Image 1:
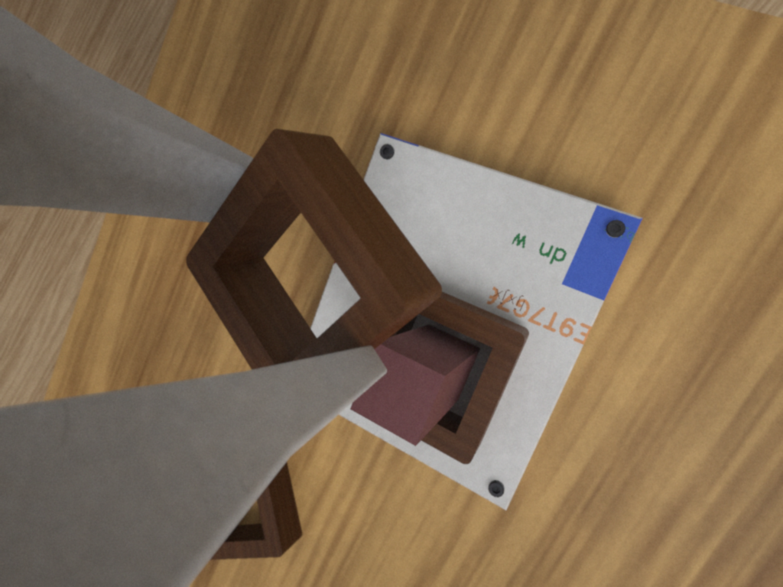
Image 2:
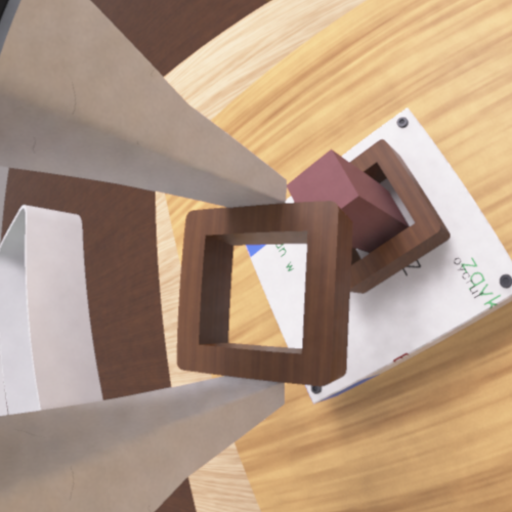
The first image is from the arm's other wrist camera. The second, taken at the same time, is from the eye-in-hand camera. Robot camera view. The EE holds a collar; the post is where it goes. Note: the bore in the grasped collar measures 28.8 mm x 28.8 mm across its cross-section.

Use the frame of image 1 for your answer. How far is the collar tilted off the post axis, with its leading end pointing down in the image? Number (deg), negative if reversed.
-6
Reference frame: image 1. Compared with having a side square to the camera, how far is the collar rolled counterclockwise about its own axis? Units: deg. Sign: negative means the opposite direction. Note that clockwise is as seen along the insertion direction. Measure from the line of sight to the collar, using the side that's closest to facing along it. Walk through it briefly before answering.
Across its leading end, its midline runs from (277, 198) to (379, 345)
Square to the camera, that would run from (304, 177) to (348, 358)
So it's rolled about 26° counterclockwise
=> 26
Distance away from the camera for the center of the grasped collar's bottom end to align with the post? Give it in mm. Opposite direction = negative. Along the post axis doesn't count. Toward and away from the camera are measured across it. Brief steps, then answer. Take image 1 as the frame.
Image 1: leading end at (326, 269), post at (395, 393)
Image 2: leading end at (275, 295), post at (320, 189)
Let g be the gap along the axis, d the offset away from image 1's camera, and s the offset downward in image 1
s ≈ -32.8 mm
In image 1 it looks -2.0 mm out along the axis: 0.42 g + 0.86 d + 0.31 s = -2.0
In image 2 it looks -2.3 mm out along the axis: 0.59 g - 0.8 d + 0.13 s = -2.3
Solving: g = 9.8 mm, d = 4.7 mm
=> -4.7
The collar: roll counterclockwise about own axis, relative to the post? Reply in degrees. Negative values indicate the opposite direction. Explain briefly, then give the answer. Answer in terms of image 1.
Across its leading end, its midline runs from (277, 198) to (379, 345)
Matched to the post, that would run from (261, 236) to (403, 307)
So it's rolled about 31° clockwise
=> -31
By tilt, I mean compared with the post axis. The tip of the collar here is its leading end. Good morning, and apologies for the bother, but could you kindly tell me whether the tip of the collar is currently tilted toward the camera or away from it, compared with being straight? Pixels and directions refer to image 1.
Toward
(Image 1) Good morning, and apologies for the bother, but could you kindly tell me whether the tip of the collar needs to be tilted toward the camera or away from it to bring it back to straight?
Away
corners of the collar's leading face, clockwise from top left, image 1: (328, 131), (446, 291), (324, 389), (235, 252)
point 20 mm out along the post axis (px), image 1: (361, 415)
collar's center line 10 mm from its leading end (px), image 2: (259, 292)
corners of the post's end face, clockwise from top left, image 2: (285, 185), (331, 148), (358, 195), (308, 232)
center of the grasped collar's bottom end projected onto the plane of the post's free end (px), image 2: (295, 296)
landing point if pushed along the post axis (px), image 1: (345, 269)
